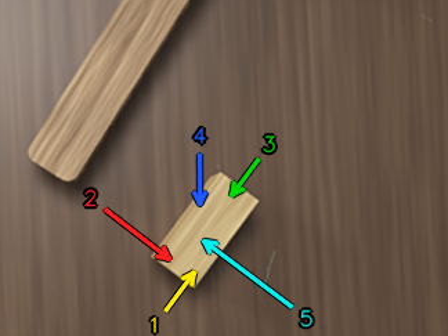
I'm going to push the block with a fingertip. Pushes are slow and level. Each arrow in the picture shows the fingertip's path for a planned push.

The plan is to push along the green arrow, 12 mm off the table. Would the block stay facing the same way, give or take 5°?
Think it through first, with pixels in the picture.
The push goes from (258, 160) to (232, 194).
In the picture, it goes mostly down.
The center of mass is at (202, 230).
The push's line passes through the center of mass.
Pushing down, through the center of mass, slides it with almost no turn.
Answer: Yes.
